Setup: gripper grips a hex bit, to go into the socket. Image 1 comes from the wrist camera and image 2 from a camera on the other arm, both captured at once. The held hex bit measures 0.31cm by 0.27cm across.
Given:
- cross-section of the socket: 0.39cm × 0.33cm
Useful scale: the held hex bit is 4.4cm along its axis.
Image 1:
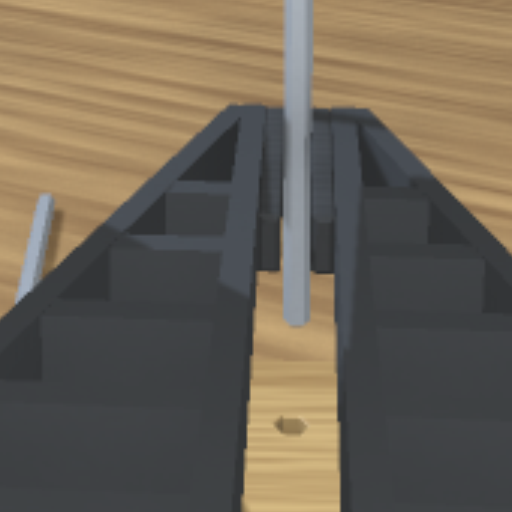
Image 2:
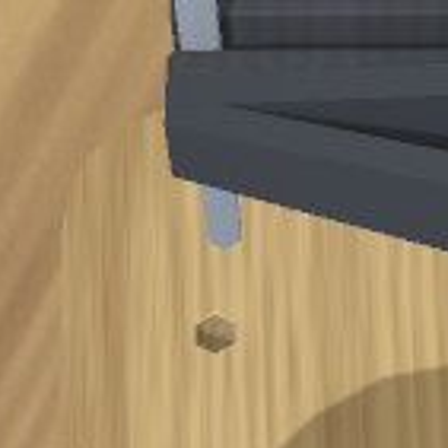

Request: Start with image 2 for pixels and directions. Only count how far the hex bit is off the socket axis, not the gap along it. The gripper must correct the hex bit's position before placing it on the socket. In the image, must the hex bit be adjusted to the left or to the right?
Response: To the left

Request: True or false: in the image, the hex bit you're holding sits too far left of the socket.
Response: False
